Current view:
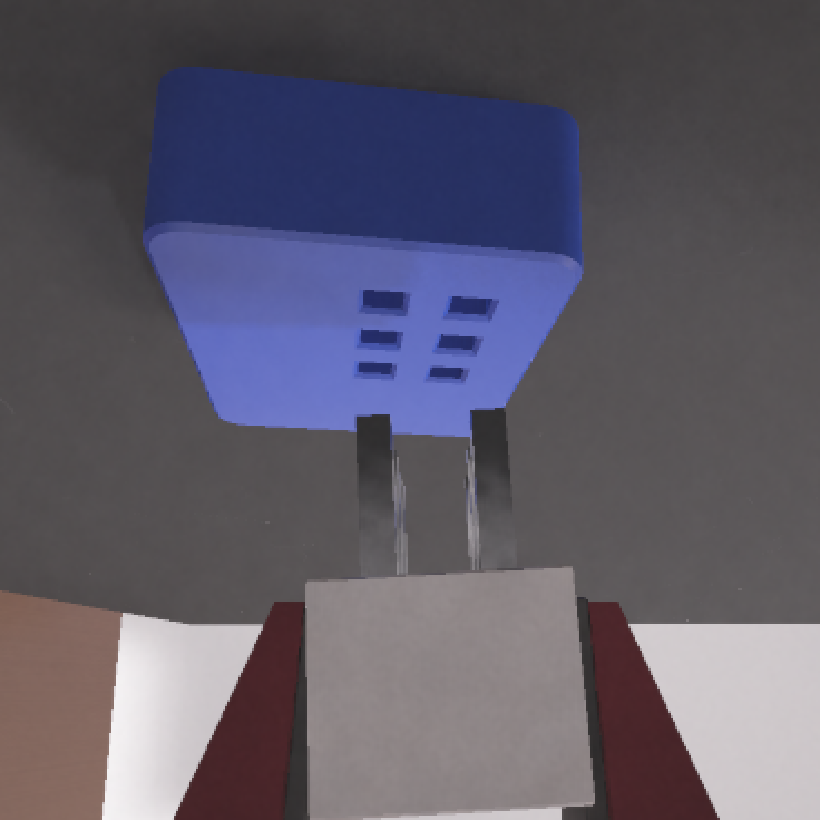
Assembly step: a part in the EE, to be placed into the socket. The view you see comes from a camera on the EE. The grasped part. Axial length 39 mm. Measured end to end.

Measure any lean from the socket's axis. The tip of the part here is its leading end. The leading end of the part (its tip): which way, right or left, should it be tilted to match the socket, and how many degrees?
Right, 4°
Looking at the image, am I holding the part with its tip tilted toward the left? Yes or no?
Yes
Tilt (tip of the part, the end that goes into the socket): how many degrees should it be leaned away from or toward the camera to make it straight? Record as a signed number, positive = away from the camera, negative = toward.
-2°
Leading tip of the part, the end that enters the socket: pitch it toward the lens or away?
Toward the lens
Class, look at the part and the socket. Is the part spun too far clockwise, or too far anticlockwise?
anticlockwise
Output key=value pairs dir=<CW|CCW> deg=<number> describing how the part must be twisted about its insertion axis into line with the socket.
dir=CW deg=8
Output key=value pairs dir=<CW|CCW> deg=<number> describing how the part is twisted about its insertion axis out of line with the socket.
dir=CCW deg=8
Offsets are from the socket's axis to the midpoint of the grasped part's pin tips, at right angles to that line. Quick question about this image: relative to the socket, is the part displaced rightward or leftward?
It's displaced rightward.
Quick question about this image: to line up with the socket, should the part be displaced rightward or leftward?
It should be displaced leftward.
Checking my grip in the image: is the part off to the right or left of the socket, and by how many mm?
Right, 2.2 mm
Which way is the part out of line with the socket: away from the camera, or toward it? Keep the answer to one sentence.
It is out of line toward the camera.
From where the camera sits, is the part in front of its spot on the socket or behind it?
in front
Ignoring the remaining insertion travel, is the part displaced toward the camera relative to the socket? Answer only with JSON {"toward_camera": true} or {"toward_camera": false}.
{"toward_camera": true}
